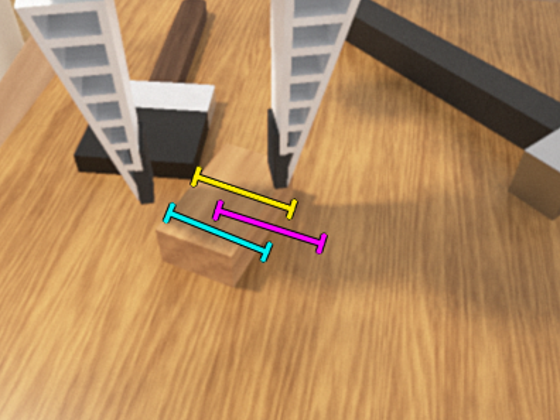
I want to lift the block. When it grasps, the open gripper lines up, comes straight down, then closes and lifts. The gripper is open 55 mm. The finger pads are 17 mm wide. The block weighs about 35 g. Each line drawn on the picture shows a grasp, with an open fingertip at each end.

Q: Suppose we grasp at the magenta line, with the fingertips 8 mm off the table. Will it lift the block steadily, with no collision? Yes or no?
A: No
